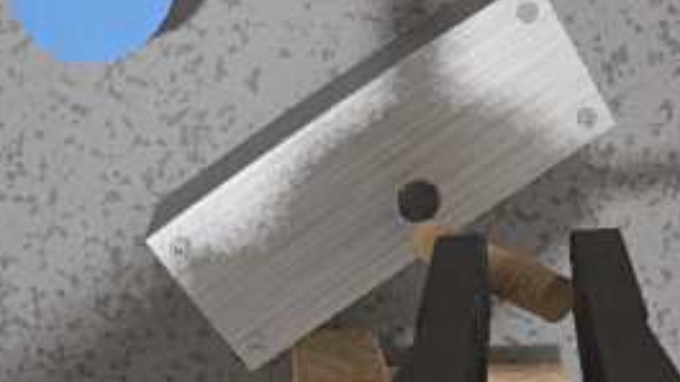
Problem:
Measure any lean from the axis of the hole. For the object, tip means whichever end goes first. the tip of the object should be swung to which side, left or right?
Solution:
right
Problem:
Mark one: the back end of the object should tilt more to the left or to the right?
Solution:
left
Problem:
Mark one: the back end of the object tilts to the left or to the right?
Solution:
right
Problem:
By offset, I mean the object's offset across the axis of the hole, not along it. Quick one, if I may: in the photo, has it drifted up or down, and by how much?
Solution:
Down, 5.1 mm
